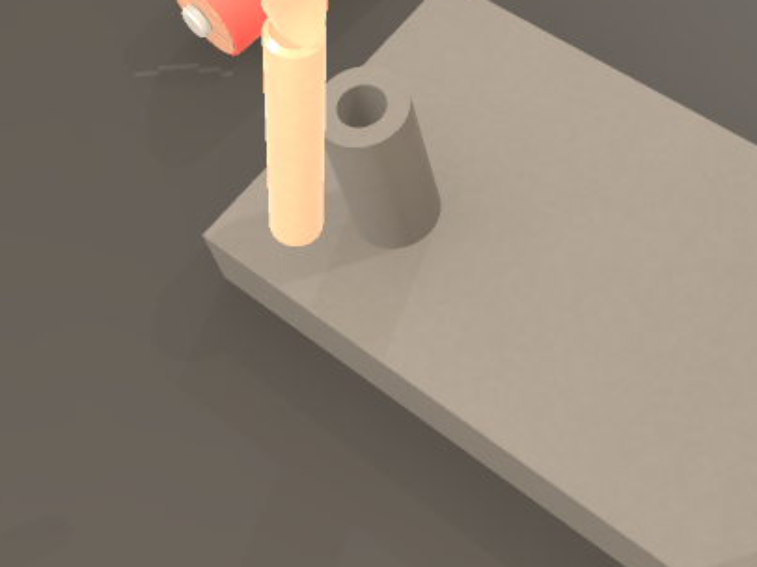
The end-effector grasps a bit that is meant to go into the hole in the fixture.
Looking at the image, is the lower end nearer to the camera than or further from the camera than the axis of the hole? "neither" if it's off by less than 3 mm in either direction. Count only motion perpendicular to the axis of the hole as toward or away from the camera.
Nearer

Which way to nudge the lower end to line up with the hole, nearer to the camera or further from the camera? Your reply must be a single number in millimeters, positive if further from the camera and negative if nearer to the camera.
15.4

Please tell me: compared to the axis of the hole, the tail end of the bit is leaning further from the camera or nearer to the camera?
Nearer

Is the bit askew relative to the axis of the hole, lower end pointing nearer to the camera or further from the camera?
Further

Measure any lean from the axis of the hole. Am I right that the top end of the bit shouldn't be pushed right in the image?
Yes

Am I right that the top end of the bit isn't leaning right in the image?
No

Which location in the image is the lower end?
[296, 225]

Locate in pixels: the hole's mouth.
[361, 106]

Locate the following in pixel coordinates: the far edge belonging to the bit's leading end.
[288, 203]

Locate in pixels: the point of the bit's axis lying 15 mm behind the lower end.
[295, 107]

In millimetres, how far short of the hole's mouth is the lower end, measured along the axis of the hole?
10.3 mm

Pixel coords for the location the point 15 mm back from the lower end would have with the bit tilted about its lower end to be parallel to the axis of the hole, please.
[242, 103]
